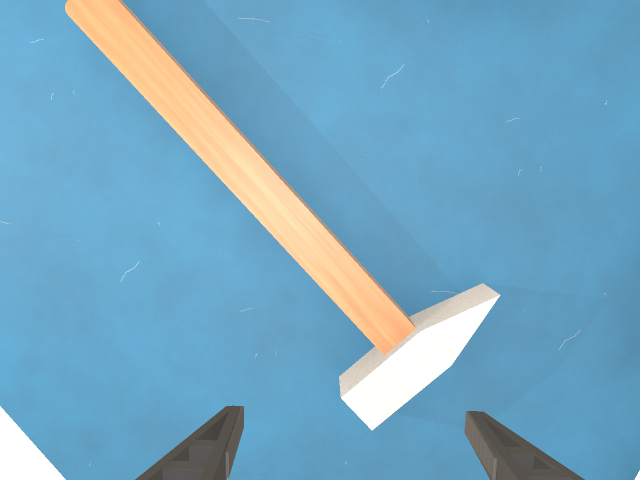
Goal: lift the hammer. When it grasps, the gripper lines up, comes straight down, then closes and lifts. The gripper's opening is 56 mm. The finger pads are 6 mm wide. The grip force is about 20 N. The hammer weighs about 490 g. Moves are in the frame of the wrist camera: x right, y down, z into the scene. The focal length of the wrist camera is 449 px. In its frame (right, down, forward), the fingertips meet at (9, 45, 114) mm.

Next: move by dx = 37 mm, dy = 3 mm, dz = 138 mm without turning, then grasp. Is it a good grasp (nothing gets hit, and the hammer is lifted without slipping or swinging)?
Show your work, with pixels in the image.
Open fingertips: (351, 325) and (451, 327)
Their height above the table: 16 mm
Way in: a finger hits the hammer at (457, 328).
Answer: No

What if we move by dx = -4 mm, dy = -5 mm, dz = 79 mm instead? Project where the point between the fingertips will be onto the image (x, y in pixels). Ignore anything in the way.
(332, 334)

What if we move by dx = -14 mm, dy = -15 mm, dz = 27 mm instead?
(304, 335)

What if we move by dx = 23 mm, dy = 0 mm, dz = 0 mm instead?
(444, 419)

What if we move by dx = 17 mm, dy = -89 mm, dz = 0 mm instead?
(422, 66)

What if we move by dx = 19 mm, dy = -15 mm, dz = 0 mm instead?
(428, 361)

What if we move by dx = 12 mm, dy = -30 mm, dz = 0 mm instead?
(402, 301)

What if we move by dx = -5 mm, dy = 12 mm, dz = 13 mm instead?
(334, 442)
